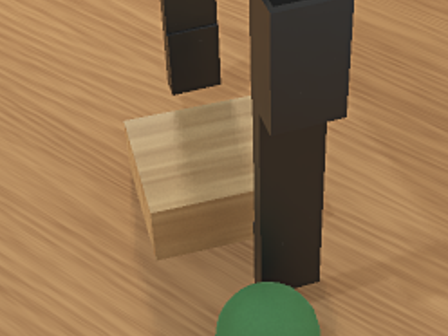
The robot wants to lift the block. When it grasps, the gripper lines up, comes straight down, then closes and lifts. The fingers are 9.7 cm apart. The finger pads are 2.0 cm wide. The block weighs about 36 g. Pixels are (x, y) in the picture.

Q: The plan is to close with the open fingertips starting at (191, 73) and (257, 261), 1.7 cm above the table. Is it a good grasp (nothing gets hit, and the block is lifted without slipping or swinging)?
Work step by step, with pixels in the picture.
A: Way in: clear.
The fingers overlap it by 0.7 cm from their tips.
Width at the pads: 4.6 cm
Once gripped, the pads press on it head-on.
Weight: about 36 g
Center of mass: (213, 173), 0.3 cm horizontally from the middle of where it's gripped
The pads can hold that.
Answer: Yes
